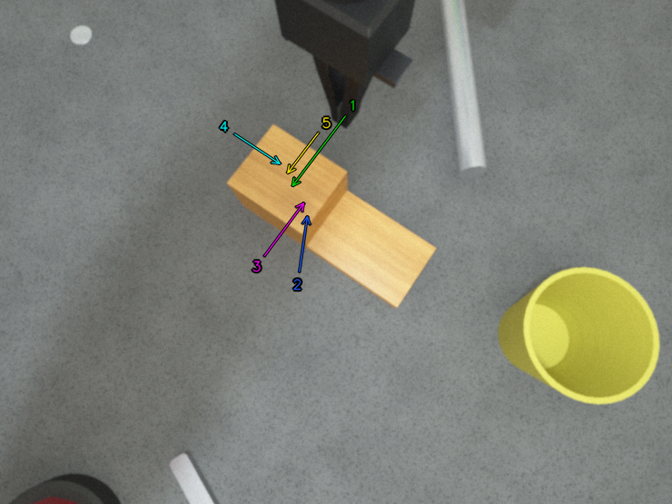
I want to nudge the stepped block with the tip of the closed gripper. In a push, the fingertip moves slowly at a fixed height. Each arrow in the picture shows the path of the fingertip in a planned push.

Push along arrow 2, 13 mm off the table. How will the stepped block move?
It slides along with almost no turn.

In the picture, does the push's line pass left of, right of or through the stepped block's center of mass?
Through it

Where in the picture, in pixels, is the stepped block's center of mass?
(309, 203)

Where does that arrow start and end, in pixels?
From (299, 271) to (307, 216)
